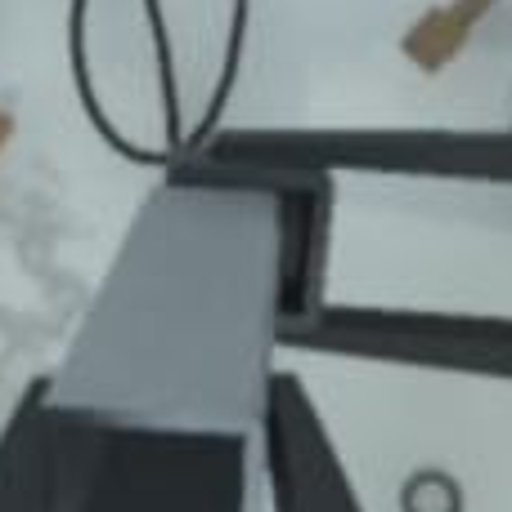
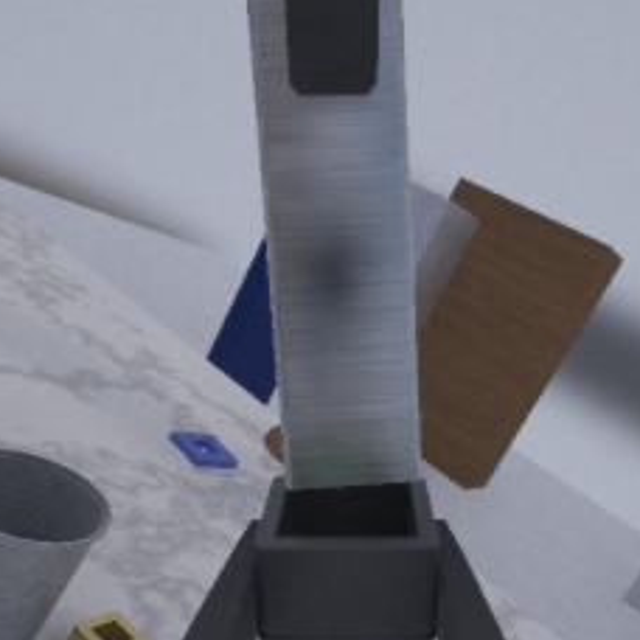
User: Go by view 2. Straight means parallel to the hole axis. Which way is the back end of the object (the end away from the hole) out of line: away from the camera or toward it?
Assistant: Away from the camera
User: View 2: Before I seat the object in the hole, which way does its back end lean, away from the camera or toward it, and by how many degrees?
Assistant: Away from the camera, by 6 degrees.
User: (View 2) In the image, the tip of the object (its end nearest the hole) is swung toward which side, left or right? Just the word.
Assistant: right
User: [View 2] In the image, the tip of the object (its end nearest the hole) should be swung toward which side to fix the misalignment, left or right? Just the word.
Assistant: left
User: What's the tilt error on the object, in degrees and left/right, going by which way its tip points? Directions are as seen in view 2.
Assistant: 3° right
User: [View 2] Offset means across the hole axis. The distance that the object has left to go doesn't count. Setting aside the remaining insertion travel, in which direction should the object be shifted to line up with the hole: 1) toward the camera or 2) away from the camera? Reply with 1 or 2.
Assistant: 1
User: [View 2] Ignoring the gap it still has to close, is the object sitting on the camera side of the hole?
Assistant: No
